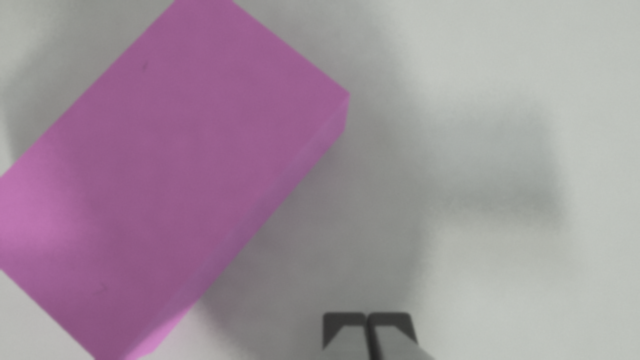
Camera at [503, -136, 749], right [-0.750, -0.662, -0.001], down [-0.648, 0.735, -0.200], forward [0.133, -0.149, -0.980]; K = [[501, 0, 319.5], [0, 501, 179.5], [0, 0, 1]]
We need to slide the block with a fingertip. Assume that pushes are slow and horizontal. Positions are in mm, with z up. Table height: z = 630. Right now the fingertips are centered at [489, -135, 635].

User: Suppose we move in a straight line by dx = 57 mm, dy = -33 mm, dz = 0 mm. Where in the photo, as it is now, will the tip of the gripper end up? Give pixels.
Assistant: [276, 61]

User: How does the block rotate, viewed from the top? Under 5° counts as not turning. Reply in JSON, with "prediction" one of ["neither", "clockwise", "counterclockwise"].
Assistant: {"prediction": "counterclockwise"}

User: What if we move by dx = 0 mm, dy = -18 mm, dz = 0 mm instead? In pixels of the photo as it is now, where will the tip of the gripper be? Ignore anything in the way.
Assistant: [418, 265]
